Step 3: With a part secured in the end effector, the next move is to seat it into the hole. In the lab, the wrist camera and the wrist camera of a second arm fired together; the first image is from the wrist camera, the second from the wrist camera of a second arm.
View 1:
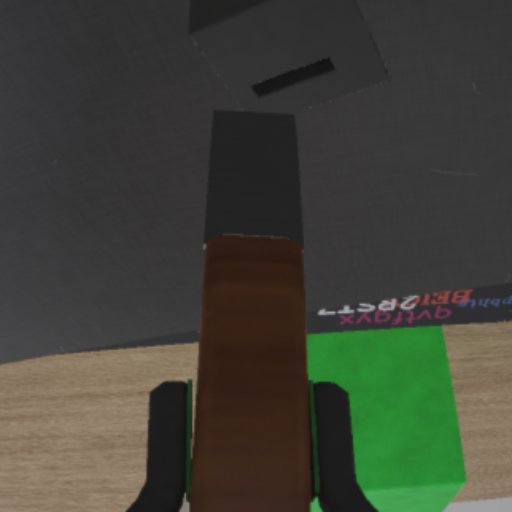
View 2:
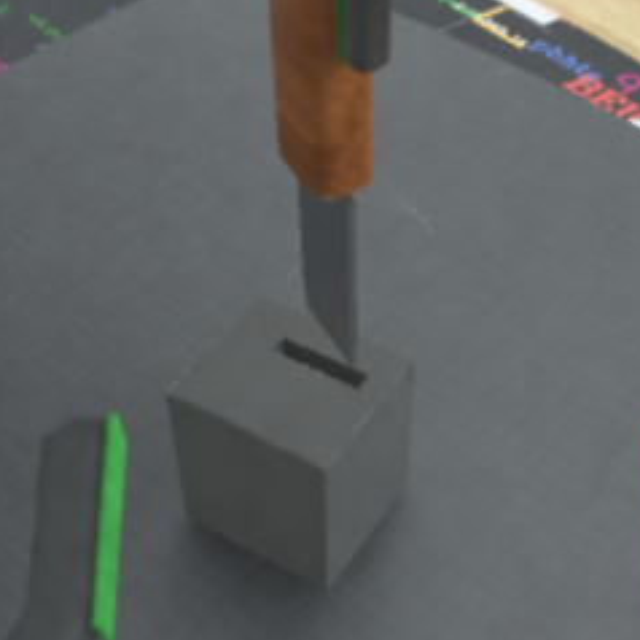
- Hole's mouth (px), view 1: (293, 78)
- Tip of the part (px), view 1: (254, 113)
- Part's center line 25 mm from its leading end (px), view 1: (254, 180)
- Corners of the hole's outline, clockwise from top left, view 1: (251, 86), (329, 57), (335, 70), (258, 98)
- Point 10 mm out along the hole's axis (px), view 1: (296, 100)
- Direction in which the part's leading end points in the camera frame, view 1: [0.04, -0.89, 0.45]
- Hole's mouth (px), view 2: (319, 361)
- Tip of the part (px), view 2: (330, 335)
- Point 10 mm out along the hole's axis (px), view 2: (318, 330)
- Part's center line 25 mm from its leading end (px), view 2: (327, 249)
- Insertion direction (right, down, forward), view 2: [0.01, 0.65, 0.76]
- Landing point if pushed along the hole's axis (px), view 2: (331, 400)
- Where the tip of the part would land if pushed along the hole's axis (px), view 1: (251, 67)

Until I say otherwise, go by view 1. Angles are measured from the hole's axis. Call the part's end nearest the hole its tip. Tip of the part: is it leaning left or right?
Right.

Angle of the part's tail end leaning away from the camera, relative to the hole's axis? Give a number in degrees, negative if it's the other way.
-3

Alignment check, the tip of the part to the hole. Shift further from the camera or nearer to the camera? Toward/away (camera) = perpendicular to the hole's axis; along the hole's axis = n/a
Further

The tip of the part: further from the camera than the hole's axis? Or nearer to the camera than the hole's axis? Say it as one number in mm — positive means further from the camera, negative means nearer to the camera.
-5.1

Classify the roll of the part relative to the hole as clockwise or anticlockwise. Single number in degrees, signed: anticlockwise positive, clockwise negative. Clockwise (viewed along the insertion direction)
-30

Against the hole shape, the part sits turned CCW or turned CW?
CW
